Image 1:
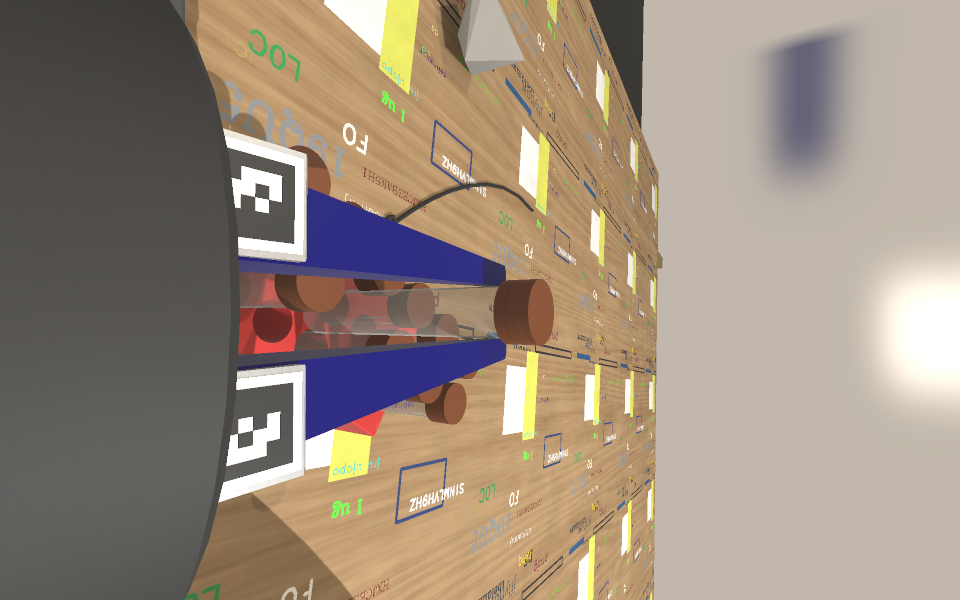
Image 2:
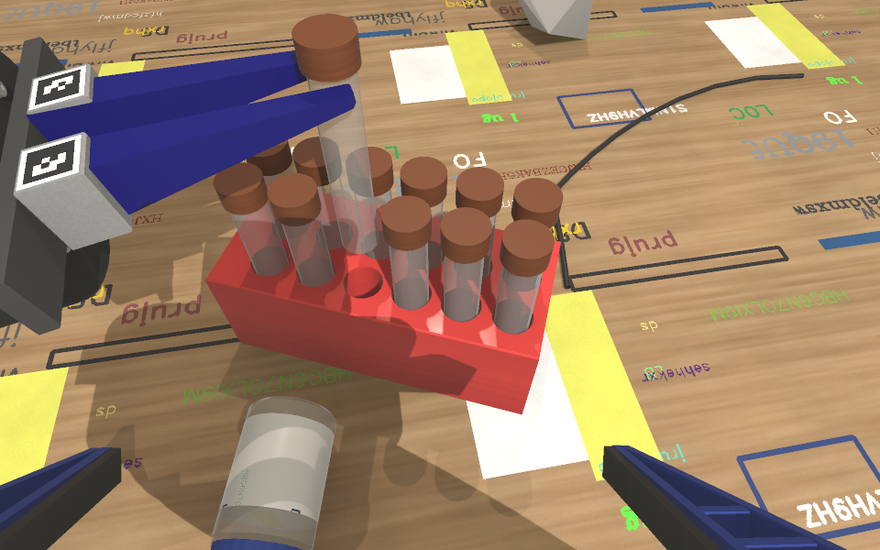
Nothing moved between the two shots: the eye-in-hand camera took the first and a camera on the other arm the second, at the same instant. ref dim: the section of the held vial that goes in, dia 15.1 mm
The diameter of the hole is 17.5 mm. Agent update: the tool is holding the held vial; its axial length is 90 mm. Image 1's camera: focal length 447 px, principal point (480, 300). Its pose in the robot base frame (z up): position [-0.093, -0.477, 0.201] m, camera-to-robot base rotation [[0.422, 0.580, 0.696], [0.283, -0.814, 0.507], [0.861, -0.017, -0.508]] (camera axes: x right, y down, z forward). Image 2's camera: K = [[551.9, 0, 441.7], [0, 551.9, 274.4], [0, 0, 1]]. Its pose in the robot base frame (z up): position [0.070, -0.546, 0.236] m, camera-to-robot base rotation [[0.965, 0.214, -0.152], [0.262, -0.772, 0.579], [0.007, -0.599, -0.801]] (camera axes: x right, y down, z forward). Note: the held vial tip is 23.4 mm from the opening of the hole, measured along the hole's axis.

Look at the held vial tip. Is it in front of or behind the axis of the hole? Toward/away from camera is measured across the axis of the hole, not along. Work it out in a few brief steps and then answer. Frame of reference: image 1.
Image 1: tip at (318, 312), hole at (273, 320)
Image 2: tip at (360, 241), hole at (363, 282)
Let g be the gap along the axis, d the offset away from image 1's camera, and s the offset downward in image 1
s ≈ -3.1 mm
In image 1 it looks 15.2 mm out along the axis: 0.57 g + 0.82 d + 0.01 s = 15.2
In image 2 it looks 2.1 mm across the axis (right is positive): 1.0 d + 0.09 s = 2.1
Solving: g = 23.3 mm, d = 2.4 mm
Final answer: Behind
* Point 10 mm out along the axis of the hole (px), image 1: (289, 321)
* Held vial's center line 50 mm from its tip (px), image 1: (424, 312)
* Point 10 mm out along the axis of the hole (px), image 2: (360, 268)
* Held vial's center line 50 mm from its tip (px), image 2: (344, 144)
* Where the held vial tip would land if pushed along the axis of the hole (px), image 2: (366, 275)
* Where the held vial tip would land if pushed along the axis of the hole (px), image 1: (279, 313)

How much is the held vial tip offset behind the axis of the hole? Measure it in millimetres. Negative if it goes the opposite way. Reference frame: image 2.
3.4

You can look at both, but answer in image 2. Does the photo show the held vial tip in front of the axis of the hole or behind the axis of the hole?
Behind
